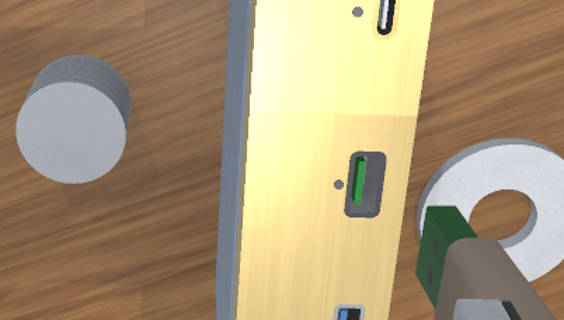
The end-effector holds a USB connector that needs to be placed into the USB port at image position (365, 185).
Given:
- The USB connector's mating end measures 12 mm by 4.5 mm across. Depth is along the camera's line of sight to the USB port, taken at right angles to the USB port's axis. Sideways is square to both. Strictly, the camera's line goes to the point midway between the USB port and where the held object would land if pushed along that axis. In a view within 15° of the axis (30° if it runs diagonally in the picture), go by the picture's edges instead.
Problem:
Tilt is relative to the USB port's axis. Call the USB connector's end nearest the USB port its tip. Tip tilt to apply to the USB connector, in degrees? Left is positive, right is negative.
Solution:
-3.3°
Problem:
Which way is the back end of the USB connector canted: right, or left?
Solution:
It's canted right.
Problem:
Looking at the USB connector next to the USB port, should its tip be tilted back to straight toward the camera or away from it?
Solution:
Its tip should be tilted back away from the camera.
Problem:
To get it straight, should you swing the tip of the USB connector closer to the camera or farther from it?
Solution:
farther
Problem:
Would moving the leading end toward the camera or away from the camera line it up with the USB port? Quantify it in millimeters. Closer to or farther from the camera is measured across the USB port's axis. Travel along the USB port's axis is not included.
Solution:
Away, 11.1 mm
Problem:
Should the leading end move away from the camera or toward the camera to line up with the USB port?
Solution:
Away
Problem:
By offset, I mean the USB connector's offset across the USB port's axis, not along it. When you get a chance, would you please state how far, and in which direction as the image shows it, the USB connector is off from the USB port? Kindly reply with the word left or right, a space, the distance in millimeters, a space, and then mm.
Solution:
right 6.7 mm
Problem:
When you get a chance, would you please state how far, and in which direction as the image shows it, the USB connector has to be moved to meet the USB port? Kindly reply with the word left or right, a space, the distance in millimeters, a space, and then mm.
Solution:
left 6.7 mm
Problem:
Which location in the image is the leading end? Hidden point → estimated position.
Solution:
(434, 240)
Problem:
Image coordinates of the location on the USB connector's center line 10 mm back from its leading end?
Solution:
(459, 278)
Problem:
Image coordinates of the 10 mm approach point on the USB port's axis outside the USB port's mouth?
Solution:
(374, 208)
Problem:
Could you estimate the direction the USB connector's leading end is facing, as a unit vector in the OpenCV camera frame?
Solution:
[-0.07, -0.43, 0.90]
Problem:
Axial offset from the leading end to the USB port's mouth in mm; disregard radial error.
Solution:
45.0 mm
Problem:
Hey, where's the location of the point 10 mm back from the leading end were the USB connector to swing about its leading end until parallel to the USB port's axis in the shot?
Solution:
(453, 276)
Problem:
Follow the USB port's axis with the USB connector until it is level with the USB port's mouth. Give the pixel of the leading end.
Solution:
(375, 125)
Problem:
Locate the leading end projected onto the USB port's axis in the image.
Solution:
(418, 313)
